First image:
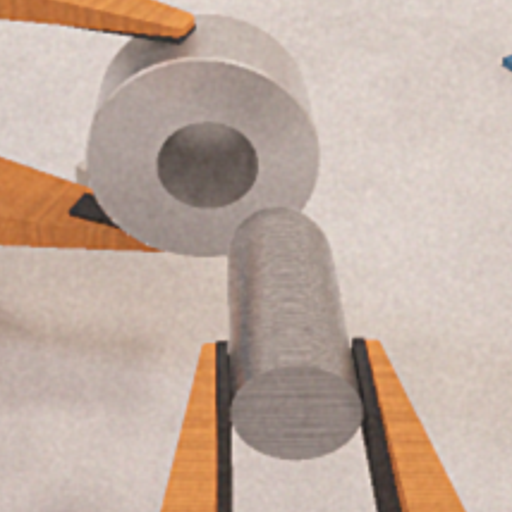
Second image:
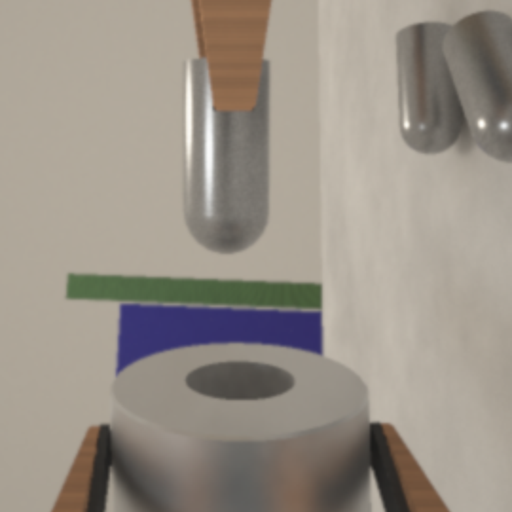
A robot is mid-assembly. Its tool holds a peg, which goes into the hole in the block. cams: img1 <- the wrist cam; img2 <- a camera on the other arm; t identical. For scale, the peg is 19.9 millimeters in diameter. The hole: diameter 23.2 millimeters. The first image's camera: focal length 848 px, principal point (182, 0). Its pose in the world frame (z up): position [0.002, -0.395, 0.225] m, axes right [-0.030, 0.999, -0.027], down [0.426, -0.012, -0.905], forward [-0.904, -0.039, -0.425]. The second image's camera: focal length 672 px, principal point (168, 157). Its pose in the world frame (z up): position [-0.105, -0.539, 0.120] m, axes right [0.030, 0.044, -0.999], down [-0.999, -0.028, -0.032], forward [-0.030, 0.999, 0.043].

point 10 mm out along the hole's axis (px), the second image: (238, 332)

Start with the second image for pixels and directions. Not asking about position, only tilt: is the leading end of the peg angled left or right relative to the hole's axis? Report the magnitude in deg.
left, 1°

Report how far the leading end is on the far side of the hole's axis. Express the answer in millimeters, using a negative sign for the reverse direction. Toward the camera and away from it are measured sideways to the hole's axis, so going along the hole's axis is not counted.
13.7

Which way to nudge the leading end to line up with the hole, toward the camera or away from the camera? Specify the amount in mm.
toward, 13.7 mm
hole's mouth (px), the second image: (239, 379)
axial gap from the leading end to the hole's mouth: 24.7 mm
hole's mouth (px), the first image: (207, 166)

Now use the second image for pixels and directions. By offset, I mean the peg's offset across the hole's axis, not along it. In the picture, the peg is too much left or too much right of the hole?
Too much left

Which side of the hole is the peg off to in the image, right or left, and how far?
Left, 2.3 mm
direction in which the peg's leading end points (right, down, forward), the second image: [0.00, 1.00, 0.03]
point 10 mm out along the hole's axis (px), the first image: (207, 191)
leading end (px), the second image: (226, 252)
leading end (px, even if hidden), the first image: (276, 227)

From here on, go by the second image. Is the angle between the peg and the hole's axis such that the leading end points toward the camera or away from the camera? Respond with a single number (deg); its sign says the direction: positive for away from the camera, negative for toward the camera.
0

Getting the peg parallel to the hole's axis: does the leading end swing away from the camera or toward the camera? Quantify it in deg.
0°
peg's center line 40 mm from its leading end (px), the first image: (294, 392)
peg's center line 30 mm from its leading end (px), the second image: (226, 123)
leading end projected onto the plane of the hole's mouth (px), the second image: (228, 358)
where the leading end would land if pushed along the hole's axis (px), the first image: (268, 159)
